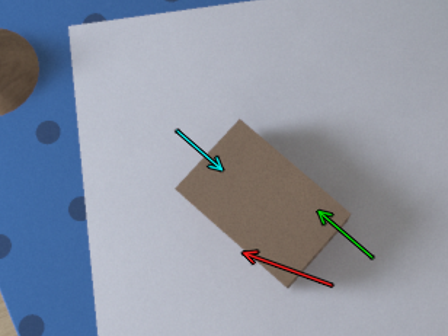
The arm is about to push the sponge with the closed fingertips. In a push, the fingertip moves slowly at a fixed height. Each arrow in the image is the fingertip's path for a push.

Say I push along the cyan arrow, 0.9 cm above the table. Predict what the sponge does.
It slides along with almost no turn.
